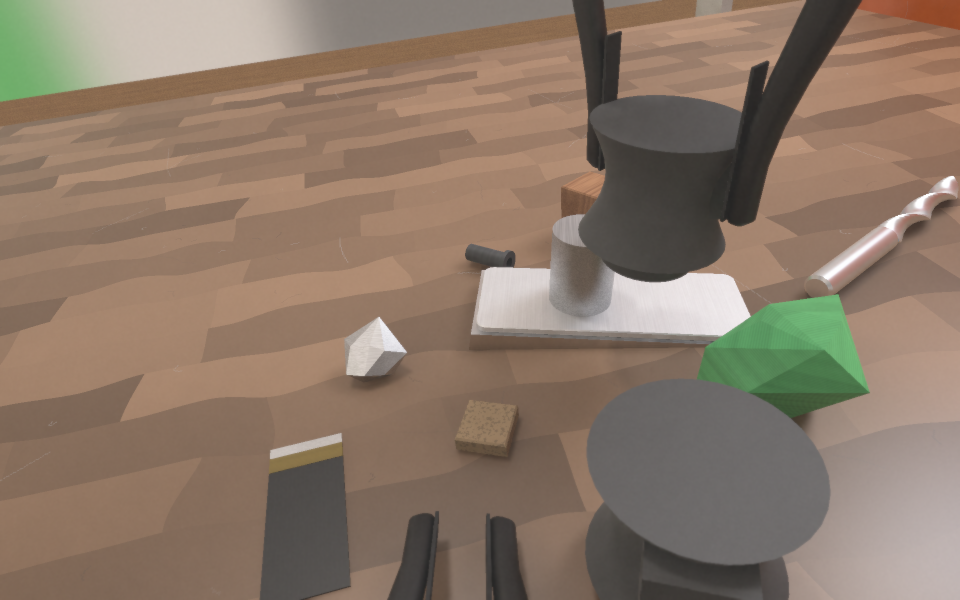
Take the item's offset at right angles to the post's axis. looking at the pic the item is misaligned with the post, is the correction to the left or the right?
to the left
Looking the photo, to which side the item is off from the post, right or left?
Right
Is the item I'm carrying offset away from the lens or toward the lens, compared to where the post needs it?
It's offset toward the lens.
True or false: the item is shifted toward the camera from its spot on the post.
True
